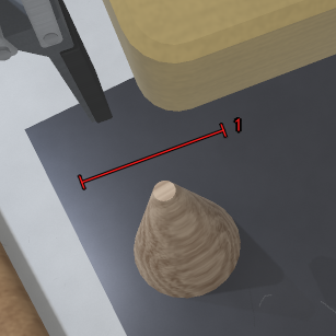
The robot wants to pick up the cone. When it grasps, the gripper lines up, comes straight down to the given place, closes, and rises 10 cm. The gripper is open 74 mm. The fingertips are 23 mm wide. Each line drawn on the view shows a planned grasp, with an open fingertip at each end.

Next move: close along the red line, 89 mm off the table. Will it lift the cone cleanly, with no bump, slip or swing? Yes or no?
No
